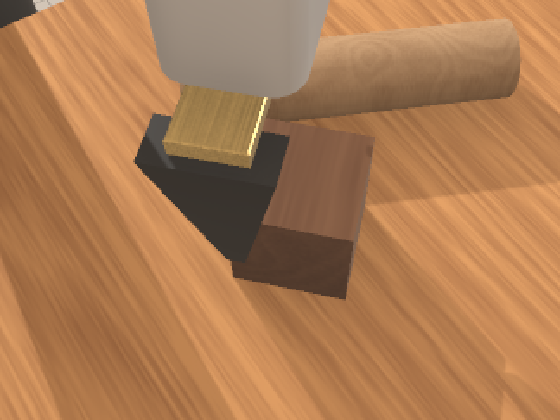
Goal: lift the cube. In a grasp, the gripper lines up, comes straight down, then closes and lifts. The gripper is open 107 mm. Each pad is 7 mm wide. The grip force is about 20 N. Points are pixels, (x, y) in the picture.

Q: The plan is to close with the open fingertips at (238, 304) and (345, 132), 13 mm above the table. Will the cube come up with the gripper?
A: Yes
